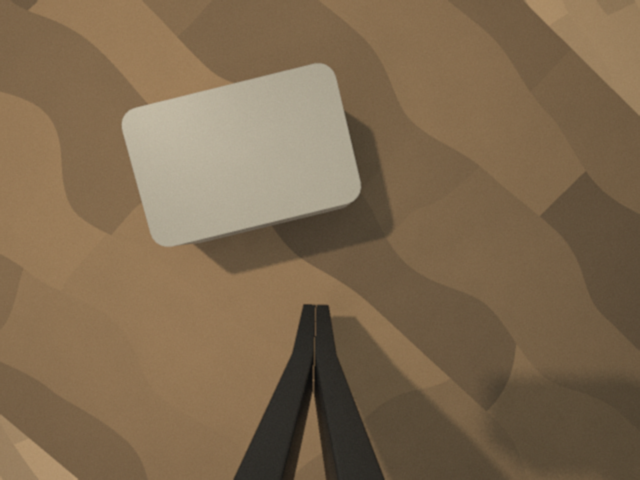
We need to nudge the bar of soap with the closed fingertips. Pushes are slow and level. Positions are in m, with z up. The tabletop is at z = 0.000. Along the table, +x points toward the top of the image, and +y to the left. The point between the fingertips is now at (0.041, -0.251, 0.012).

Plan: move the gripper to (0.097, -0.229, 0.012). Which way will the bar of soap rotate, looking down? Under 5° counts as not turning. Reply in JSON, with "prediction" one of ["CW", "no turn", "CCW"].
{"prediction": "no turn"}
